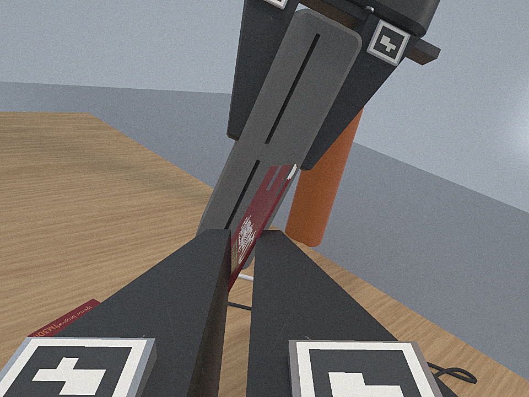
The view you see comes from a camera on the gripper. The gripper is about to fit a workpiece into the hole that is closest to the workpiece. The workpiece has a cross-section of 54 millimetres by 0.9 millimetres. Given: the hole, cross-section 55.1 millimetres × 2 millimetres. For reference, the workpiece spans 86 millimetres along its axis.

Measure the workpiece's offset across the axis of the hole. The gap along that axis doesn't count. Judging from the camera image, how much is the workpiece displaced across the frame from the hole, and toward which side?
3.6 mm toward the right

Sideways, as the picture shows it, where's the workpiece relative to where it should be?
Too far right

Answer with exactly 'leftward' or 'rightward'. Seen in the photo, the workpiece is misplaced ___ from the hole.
rightward

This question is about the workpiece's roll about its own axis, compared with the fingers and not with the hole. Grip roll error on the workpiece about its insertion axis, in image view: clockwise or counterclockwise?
clockwise

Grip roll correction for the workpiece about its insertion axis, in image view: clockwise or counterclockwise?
counterclockwise

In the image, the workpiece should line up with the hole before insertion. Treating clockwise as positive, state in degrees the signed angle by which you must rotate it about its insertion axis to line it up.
-4°

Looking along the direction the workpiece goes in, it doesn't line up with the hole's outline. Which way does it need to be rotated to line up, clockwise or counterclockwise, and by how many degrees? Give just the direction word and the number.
counterclockwise 4

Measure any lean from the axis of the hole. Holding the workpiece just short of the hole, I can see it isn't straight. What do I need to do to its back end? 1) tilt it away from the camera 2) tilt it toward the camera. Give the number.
1

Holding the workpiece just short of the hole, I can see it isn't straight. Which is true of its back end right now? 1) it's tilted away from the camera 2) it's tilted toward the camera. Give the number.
2

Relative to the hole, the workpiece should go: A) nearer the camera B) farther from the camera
B

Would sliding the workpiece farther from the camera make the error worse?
No
